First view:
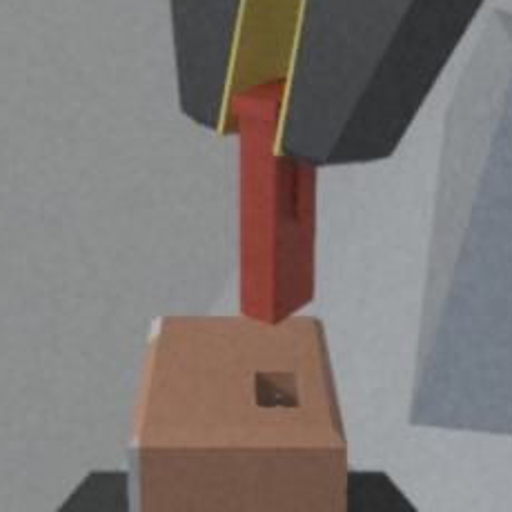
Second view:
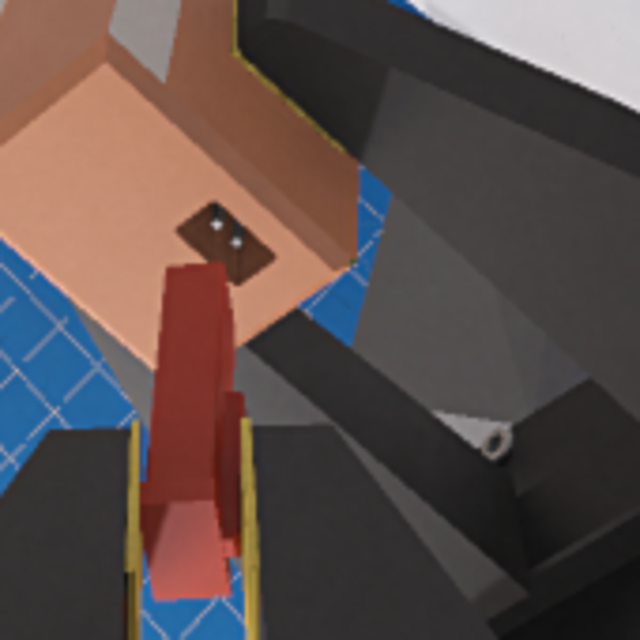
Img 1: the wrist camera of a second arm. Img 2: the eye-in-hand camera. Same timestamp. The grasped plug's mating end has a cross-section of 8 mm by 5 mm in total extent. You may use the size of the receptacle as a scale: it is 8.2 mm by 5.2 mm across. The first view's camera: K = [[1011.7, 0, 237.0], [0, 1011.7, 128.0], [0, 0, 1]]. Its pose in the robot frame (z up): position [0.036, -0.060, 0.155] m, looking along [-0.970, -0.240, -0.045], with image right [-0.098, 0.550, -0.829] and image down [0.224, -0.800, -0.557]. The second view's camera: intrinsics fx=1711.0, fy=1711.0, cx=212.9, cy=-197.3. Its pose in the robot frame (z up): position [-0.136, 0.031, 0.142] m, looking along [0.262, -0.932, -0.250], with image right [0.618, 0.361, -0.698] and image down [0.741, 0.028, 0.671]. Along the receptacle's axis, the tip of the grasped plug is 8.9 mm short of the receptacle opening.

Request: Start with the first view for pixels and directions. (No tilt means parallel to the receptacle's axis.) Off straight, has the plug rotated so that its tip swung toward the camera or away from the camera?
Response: Away from the camera
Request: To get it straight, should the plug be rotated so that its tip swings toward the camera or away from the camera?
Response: Toward the camera
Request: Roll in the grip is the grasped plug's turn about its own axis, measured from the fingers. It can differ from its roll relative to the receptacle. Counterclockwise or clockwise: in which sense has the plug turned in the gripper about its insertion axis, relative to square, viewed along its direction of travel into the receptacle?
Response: Counterclockwise
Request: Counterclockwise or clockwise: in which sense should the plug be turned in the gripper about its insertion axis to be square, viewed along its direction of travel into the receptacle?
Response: Clockwise
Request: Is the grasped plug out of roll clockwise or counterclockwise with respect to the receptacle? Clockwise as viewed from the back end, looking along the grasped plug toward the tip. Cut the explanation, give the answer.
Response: Clockwise
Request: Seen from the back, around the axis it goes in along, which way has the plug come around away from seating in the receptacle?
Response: Clockwise
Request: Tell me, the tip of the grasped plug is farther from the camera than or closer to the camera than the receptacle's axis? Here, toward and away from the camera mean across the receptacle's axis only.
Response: Farther
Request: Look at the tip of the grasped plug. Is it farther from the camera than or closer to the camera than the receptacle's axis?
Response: Farther
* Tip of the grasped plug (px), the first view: (277, 307)
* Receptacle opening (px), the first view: (278, 388)
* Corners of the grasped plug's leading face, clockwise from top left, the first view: (237, 315), (279, 289), (315, 300), (275, 328)
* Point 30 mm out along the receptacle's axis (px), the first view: (281, 125)
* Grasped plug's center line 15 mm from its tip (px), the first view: (278, 180)
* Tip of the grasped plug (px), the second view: (200, 298)
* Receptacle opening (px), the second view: (225, 244)
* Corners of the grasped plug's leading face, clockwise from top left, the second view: (164, 263), (224, 259), (236, 333), (177, 337)
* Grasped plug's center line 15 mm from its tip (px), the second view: (191, 439)
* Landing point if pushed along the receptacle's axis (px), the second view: (210, 232)
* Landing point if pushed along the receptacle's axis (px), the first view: (276, 380)
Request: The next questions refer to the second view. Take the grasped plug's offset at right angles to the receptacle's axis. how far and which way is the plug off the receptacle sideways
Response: 1.5 mm left
